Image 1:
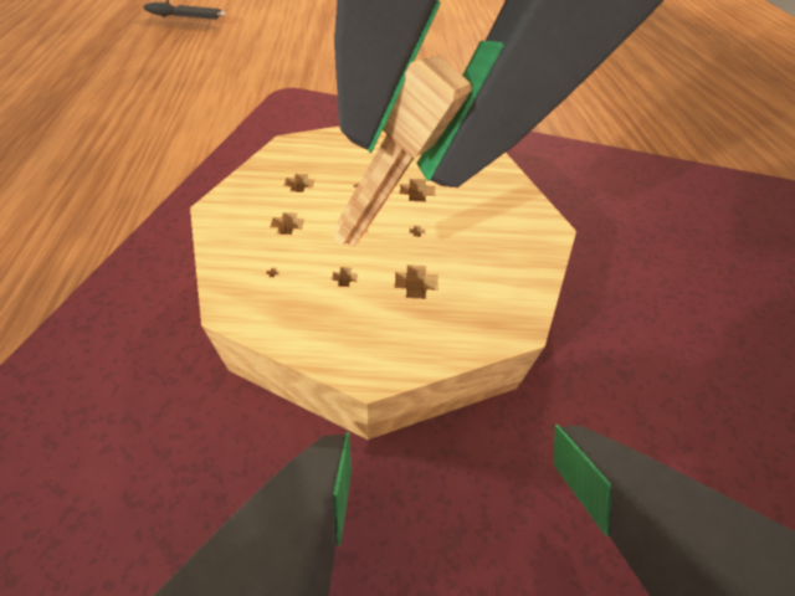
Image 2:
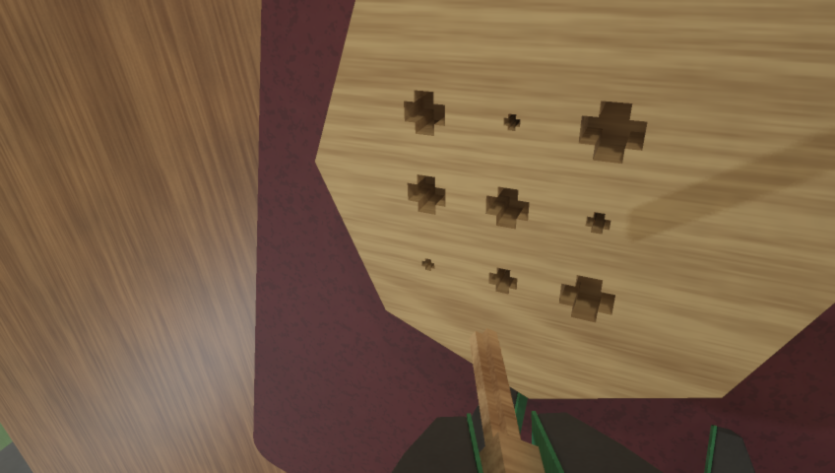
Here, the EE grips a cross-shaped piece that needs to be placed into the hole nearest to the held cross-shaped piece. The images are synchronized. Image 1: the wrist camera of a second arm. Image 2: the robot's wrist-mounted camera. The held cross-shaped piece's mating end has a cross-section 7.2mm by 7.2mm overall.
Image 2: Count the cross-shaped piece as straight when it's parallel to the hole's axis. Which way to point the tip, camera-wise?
Toward the camera.
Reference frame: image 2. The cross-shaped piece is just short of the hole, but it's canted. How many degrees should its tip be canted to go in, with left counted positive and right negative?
-24.0°
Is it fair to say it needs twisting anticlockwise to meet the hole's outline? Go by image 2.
Yes
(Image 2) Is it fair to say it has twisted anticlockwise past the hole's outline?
No
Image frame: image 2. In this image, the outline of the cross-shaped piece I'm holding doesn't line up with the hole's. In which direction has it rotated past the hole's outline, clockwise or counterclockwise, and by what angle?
Clockwise, 30.4°.
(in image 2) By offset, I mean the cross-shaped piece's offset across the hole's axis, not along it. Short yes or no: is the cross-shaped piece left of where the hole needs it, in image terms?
No
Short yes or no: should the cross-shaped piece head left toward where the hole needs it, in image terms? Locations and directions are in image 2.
Yes
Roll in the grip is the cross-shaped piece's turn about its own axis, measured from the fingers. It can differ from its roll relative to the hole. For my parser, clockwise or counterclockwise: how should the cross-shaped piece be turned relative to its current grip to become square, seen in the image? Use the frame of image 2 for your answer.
counterclockwise
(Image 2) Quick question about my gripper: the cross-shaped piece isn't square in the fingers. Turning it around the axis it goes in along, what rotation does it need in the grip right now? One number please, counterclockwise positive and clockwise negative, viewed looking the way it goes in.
30.4°
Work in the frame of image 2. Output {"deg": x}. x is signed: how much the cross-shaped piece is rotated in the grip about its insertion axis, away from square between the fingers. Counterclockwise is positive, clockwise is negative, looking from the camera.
{"deg": -30.4}
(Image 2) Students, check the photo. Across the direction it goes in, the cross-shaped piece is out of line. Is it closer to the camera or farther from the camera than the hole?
Farther
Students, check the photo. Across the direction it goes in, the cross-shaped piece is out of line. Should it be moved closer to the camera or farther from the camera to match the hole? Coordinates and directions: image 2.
Closer
